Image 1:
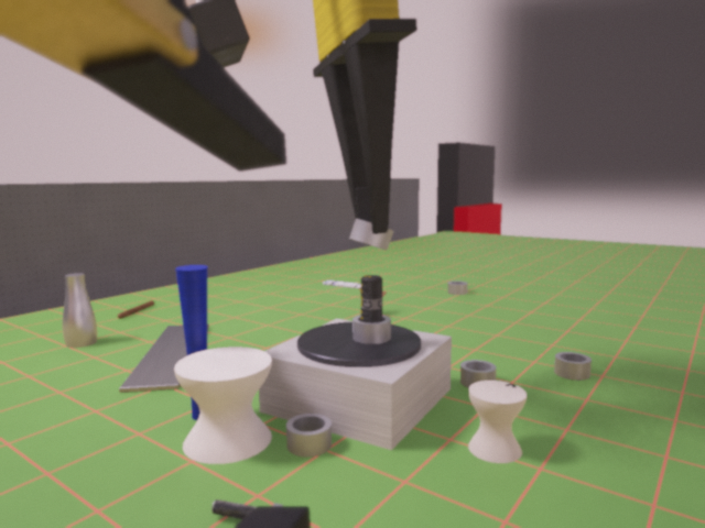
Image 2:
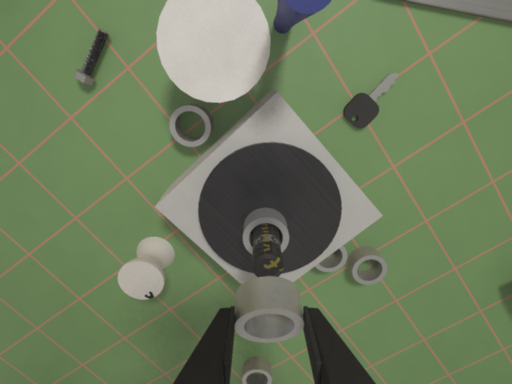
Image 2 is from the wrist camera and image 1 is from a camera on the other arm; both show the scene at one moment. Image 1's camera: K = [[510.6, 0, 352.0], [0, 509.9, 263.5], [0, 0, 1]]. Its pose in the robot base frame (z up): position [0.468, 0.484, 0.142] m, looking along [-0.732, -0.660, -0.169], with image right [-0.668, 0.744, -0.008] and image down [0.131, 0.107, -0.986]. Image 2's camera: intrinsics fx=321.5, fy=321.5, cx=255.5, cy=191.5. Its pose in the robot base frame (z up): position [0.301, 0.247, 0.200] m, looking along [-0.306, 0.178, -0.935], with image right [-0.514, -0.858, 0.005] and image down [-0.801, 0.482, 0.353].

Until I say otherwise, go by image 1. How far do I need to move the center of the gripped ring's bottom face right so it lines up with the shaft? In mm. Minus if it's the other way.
2.0
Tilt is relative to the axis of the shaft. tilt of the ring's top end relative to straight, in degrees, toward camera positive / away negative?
-8°
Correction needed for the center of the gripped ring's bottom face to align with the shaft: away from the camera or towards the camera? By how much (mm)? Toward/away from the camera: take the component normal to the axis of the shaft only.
away, 1.8 mm
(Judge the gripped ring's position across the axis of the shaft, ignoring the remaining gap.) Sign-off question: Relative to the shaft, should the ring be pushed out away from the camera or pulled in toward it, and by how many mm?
Out away from the camera, 1.8 mm
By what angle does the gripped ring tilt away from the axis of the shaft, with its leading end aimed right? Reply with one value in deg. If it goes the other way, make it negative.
-18
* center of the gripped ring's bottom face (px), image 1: [368, 244]
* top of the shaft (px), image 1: [371, 276]
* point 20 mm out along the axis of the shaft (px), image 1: [371, 244]
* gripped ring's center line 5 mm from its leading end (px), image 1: [370, 236]
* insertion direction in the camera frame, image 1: [0.01, 0.99, 0.17]
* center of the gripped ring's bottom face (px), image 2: [267, 294]
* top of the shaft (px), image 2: [268, 269]
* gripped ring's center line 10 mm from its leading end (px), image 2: [268, 319]
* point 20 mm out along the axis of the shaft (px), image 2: [270, 299]
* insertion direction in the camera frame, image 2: [0.00, -0.35, 0.94]
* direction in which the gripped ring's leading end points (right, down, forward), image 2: [-0.02, -0.65, 0.76]
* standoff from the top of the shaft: 20.3 mm
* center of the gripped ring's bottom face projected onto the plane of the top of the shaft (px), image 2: [265, 264]
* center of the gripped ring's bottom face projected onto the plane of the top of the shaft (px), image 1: [368, 277]
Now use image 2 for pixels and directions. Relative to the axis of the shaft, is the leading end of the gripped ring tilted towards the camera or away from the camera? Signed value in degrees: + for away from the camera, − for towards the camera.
-20
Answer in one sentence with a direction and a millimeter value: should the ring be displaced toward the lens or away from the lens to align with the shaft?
It should be displaced 2.5 mm away from the lens.
